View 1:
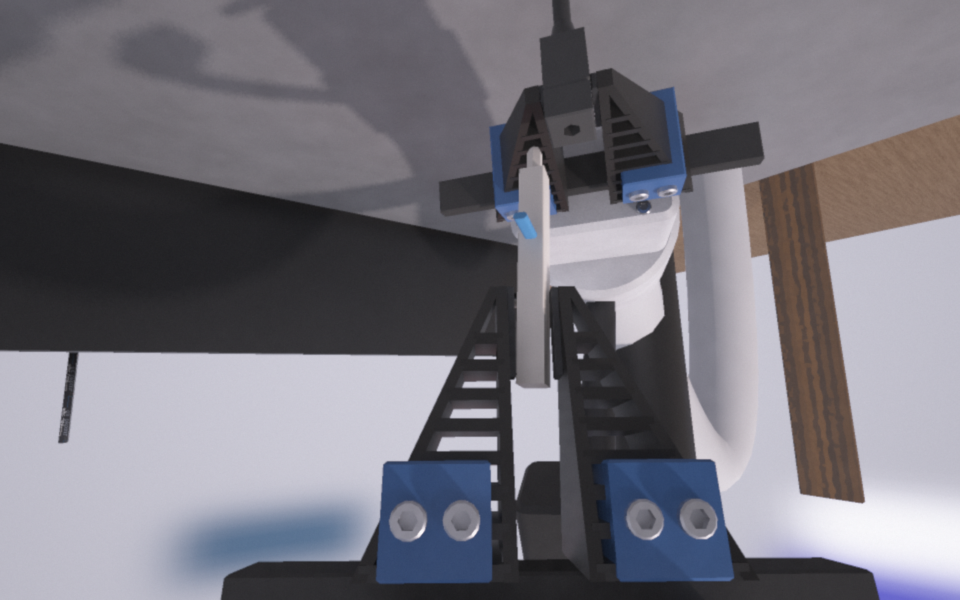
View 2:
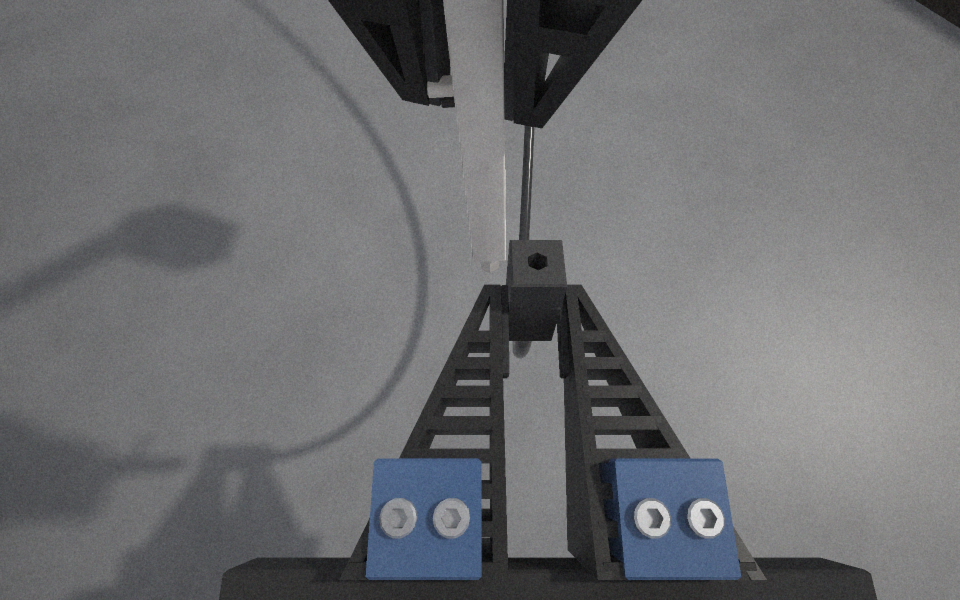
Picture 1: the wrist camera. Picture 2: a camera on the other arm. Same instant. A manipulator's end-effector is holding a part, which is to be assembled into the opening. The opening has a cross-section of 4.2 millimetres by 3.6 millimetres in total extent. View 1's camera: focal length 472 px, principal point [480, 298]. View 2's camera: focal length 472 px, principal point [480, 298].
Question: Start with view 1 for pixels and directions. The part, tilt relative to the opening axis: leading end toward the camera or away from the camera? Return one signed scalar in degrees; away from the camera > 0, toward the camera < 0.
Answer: -0.4

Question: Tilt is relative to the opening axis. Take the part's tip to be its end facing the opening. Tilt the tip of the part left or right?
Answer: Left

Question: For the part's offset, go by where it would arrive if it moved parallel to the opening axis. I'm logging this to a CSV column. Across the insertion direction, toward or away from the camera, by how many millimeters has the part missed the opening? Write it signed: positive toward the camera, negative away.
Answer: -3

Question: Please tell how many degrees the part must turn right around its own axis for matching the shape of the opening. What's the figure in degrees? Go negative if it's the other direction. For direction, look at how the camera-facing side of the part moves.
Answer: 1.6

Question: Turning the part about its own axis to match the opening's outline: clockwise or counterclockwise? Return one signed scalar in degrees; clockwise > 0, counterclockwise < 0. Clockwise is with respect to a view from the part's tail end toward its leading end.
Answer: 1.6

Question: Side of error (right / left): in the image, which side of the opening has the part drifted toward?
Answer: Left

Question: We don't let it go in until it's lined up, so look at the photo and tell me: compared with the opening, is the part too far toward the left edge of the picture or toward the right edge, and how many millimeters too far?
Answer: Toward the left edge, 9 mm
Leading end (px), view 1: [534, 149]
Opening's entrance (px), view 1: [571, 130]
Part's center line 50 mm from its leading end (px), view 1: [533, 362]
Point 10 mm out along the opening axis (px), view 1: [575, 168]
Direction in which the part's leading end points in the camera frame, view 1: [0.04, -0.95, 0.32]
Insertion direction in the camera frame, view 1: [-0.01, -0.94, 0.33]
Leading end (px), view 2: [490, 268]
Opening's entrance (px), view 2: [537, 261]
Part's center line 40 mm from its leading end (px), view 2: [477, 62]
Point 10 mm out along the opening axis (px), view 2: [543, 227]
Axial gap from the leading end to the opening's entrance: 1 mm
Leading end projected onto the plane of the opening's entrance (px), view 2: [490, 272]
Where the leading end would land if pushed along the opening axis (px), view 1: [534, 145]

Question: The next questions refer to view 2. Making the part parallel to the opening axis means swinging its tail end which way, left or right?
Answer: Right

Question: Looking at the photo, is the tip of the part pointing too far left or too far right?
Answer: It's pointing too far right.

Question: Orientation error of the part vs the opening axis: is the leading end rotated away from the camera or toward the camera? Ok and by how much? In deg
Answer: Away, 0.4°
